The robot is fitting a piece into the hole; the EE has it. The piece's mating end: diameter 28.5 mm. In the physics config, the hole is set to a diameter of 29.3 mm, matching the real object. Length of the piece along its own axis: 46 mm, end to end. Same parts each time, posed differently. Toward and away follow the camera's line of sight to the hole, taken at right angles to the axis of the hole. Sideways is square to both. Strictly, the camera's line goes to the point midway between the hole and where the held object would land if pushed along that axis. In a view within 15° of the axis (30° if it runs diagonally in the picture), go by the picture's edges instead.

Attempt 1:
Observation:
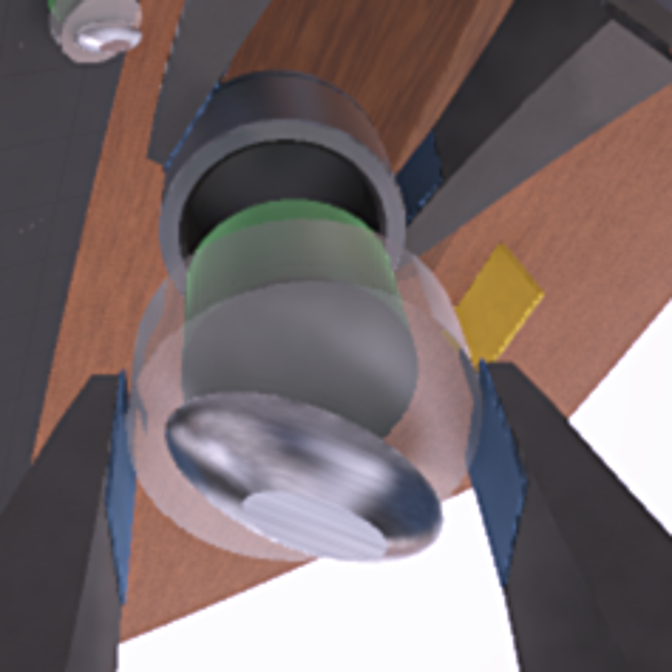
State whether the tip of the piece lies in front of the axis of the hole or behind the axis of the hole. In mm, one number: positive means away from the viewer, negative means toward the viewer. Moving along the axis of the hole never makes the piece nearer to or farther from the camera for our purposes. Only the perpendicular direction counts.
0
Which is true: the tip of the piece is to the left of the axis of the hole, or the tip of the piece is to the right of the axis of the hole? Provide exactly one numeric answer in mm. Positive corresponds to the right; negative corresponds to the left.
0
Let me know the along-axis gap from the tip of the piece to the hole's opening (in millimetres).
15 mm

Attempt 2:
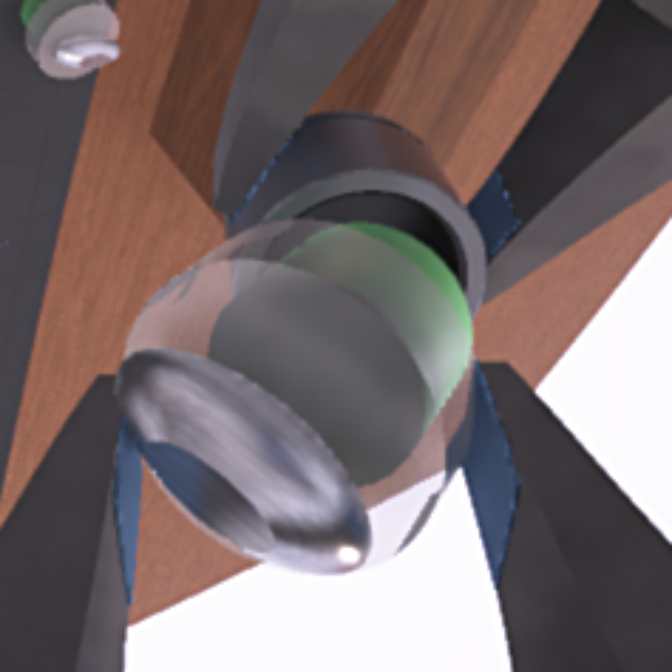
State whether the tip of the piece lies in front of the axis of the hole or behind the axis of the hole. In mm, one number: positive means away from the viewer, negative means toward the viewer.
0
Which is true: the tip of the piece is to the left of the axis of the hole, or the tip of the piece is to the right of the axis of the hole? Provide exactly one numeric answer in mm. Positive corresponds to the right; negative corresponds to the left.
0
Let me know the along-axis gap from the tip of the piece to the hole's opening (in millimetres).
8 mm

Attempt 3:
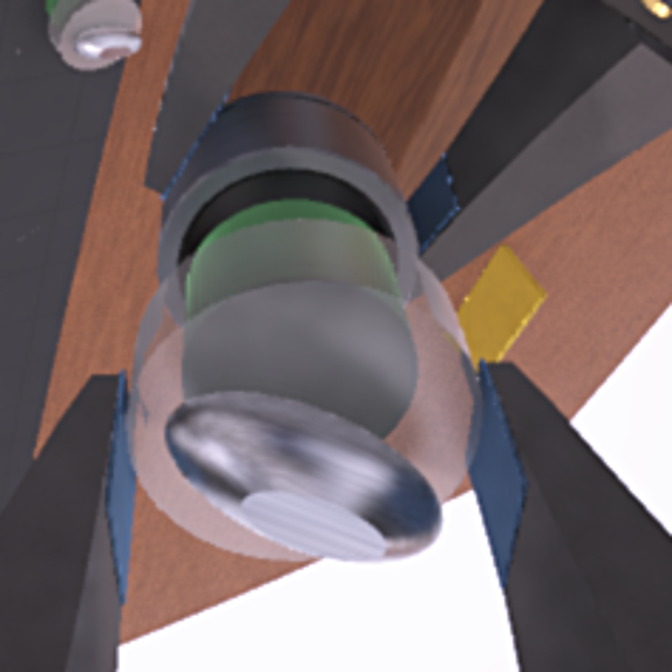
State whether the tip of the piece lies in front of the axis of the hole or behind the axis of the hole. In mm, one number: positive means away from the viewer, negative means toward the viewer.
0
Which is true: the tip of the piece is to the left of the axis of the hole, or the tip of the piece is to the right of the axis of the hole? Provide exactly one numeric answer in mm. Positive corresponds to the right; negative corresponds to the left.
0
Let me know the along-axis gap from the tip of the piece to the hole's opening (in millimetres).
5 mm

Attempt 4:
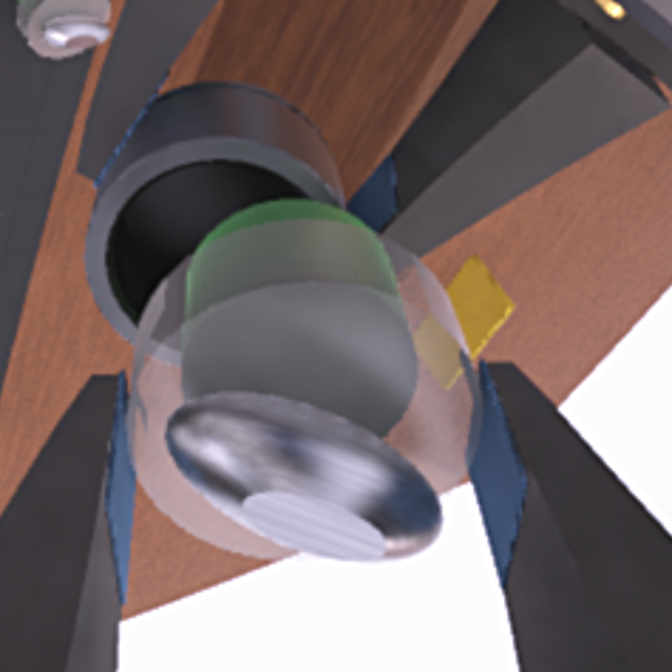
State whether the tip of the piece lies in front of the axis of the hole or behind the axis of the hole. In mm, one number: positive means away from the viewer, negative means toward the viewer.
3
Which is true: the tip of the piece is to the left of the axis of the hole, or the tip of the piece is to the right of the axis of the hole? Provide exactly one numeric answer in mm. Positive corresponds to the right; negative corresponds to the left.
9
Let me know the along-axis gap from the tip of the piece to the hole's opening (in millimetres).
2 mm

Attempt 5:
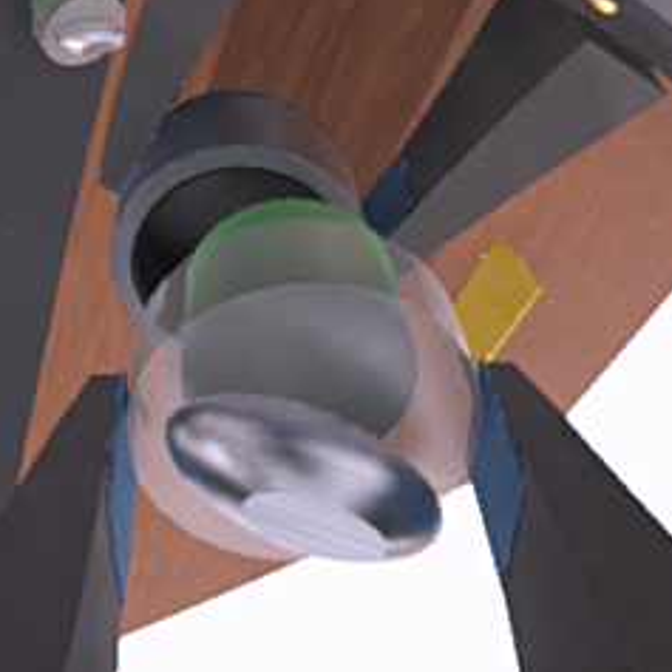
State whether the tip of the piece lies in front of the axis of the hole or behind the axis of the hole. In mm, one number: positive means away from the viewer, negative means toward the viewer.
0
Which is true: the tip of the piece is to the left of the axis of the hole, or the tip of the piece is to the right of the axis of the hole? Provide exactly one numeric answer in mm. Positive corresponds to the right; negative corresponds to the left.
7
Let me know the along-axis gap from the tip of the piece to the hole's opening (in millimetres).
7 mm

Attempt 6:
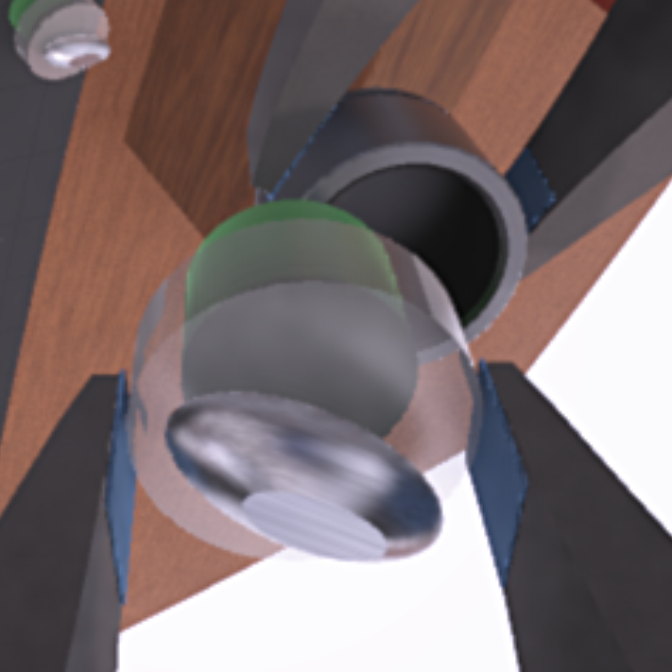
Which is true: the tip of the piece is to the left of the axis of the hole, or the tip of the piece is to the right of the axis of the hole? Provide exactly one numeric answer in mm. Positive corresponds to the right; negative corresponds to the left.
-16
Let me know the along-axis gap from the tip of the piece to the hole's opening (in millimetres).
3 mm

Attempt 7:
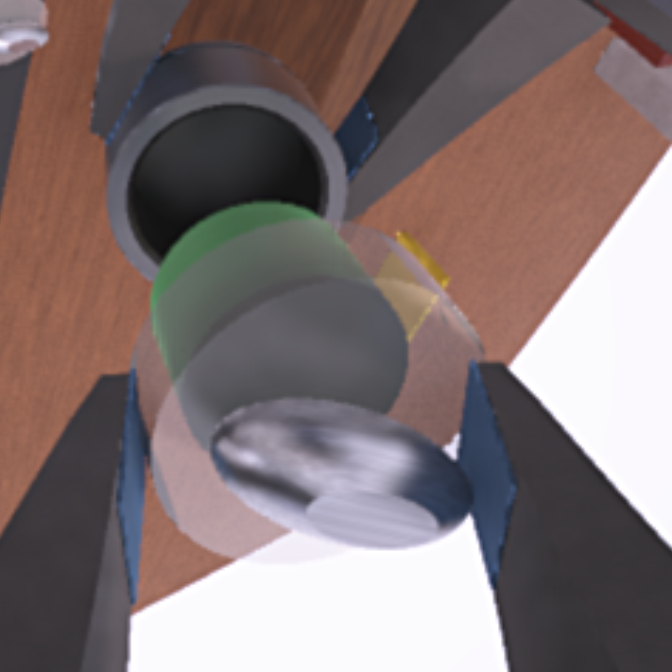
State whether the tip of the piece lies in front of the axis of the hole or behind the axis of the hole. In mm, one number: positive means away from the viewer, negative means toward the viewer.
3
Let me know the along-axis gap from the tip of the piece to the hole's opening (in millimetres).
22 mm

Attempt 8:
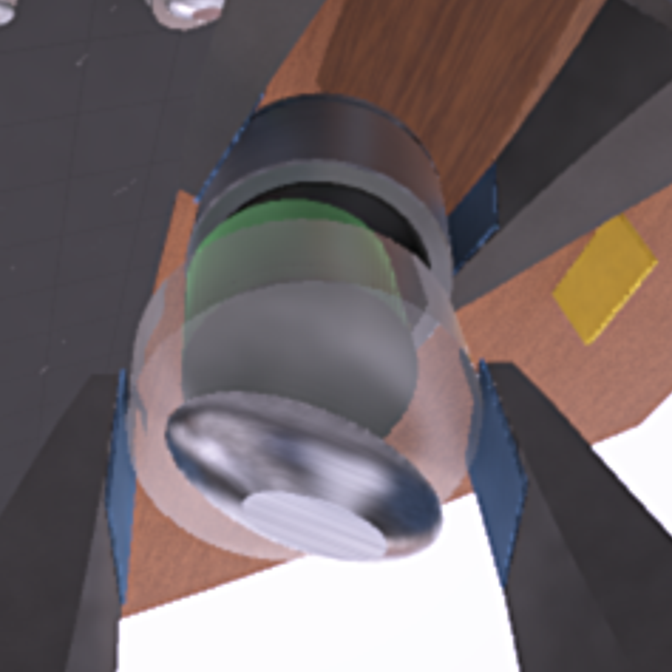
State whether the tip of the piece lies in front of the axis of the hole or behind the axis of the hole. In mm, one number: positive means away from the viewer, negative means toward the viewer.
0
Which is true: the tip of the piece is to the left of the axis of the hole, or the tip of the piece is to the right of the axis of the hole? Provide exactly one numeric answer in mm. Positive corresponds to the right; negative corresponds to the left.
-4
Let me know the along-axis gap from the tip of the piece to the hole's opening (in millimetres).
2 mm
